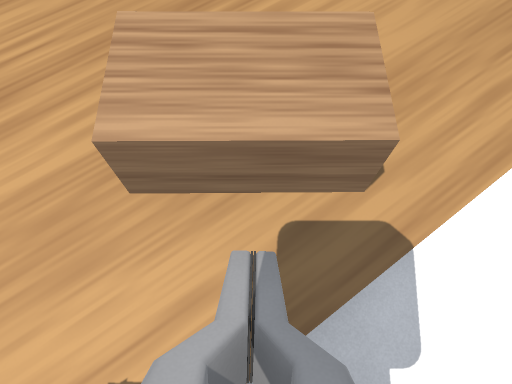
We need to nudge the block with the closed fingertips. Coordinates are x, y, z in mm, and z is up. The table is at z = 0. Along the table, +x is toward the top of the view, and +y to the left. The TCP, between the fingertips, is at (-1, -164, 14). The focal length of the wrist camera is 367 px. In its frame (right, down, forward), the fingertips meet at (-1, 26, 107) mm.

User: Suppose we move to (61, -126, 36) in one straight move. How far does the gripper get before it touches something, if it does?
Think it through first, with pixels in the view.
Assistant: Path of the gripper's tip: (252, 282) to (127, 61)
Height above the table: 14 mm to 36 mm
After 34 mm, a finger hits the block at (174, 144).
Answer: About 34 mm
